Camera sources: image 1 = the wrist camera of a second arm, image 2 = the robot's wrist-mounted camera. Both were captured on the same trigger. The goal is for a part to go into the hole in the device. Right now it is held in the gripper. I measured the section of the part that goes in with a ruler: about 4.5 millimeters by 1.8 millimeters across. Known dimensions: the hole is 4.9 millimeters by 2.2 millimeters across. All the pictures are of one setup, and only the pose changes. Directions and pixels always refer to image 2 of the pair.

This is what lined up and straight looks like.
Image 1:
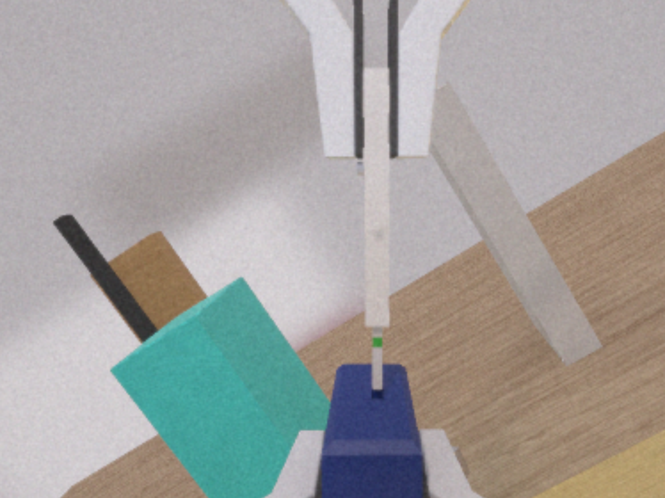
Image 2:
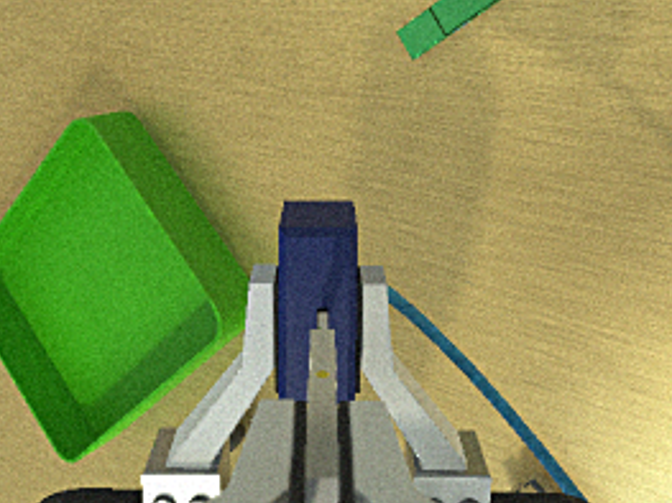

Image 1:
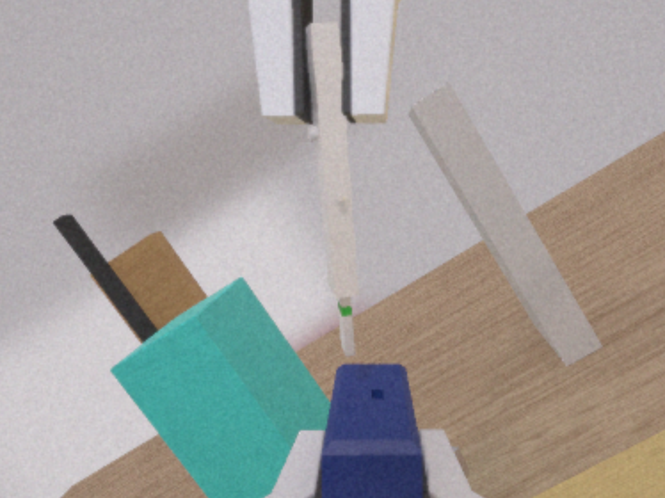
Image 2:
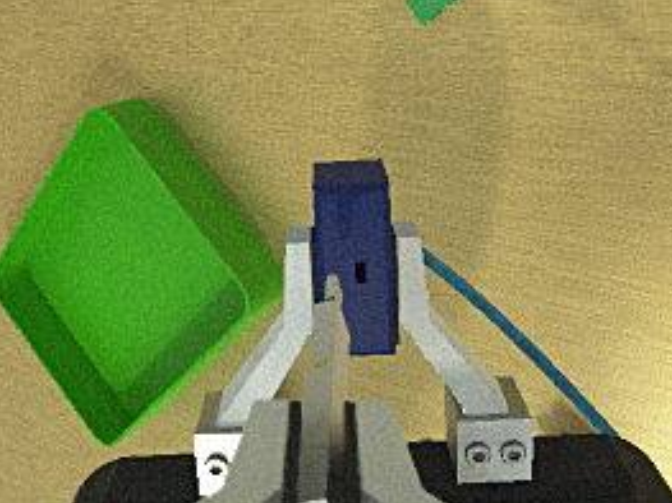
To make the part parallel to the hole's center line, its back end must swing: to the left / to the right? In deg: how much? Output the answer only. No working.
right, 4 deg
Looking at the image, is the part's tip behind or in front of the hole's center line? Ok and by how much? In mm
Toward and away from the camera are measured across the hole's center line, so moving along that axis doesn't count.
in front, 1.3 mm
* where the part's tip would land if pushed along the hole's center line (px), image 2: (334, 268)

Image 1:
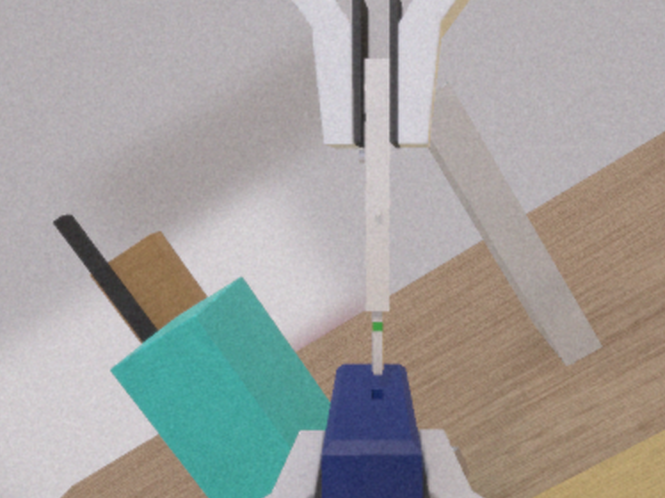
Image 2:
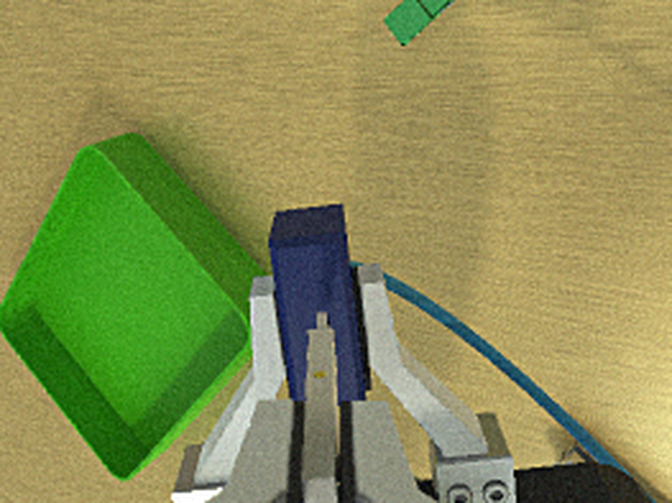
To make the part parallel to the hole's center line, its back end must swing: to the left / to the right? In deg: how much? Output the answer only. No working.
0 deg
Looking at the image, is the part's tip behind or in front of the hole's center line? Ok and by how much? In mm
in front, 2.1 mm
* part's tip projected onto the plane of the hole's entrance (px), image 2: (323, 314)
